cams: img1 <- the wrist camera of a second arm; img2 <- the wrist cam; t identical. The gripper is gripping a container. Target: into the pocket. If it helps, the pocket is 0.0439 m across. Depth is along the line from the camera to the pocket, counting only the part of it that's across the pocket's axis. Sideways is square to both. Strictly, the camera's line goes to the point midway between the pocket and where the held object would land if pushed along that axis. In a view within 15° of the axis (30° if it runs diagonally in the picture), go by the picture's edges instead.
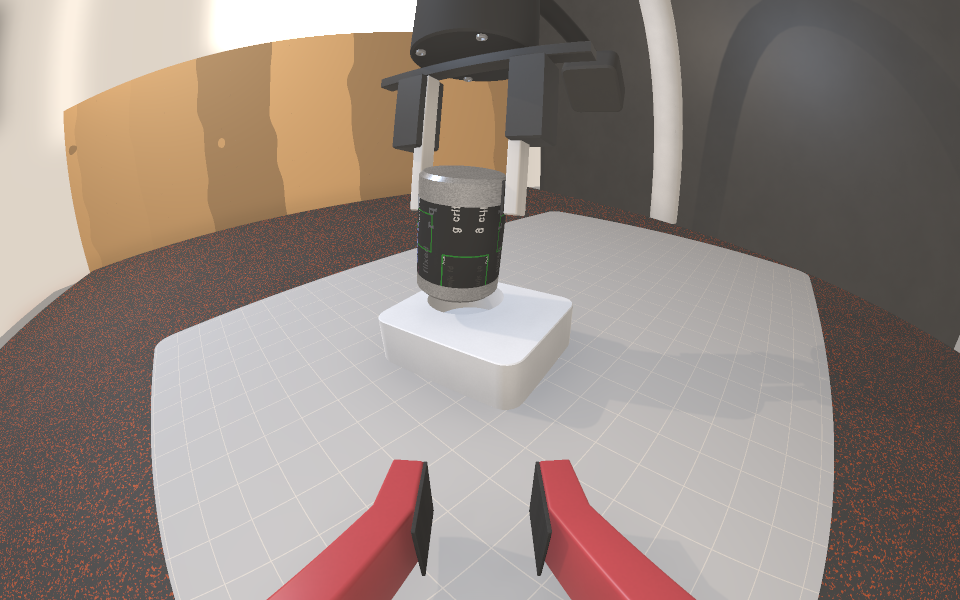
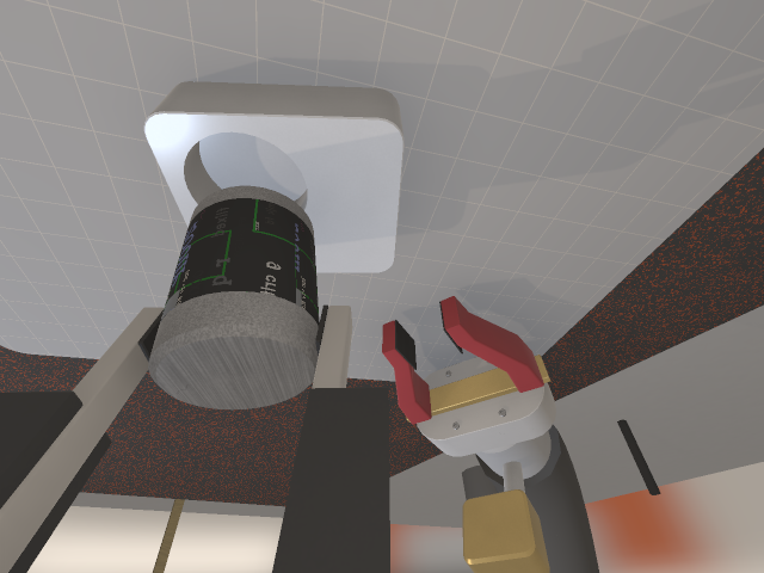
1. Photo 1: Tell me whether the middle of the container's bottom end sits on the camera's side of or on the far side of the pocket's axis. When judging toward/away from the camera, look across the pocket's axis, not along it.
Camera's side

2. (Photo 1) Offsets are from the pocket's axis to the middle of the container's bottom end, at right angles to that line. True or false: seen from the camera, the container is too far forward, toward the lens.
True

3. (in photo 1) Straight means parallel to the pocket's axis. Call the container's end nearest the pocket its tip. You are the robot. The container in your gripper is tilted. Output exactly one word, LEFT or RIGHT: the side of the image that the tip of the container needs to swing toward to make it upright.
RIGHT

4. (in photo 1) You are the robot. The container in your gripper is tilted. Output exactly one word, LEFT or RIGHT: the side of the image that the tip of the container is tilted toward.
LEFT

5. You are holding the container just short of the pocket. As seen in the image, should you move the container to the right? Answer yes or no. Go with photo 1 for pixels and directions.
Yes

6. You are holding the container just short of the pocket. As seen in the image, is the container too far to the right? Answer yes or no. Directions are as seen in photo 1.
No

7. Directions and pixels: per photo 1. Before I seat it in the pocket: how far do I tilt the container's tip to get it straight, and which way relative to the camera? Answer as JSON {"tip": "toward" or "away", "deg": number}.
{"tip": "toward", "deg": 4}

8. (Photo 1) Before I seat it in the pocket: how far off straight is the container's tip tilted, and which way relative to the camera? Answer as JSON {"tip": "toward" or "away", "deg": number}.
{"tip": "away", "deg": 4}

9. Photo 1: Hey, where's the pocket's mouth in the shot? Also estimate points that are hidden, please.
(465, 296)

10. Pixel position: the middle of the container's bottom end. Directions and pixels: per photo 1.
(457, 284)

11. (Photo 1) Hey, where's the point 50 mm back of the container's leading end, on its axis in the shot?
(463, 191)

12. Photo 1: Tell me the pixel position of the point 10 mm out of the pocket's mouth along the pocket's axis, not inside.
(464, 280)

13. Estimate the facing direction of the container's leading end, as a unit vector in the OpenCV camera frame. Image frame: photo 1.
[-0.09, 0.87, 0.49]

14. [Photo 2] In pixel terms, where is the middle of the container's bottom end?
(255, 232)

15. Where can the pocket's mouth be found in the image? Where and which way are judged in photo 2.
(248, 188)

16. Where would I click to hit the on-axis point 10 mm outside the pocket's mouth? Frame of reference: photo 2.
(241, 205)

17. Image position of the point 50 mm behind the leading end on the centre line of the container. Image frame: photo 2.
(243, 345)

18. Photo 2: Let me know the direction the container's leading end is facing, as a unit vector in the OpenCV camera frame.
[-0.18, -0.73, 0.66]

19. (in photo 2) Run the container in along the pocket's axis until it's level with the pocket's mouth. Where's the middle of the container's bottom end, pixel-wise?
(261, 211)

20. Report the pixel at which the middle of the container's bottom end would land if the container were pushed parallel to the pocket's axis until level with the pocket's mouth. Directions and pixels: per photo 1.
(458, 304)
